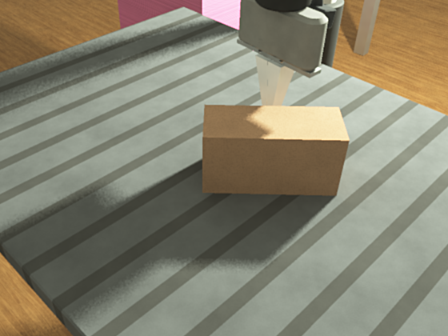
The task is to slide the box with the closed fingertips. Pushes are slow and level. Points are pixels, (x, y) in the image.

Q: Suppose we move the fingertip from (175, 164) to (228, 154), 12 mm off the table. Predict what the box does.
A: It slides, and turns clockwise by about 15° (seen from above).
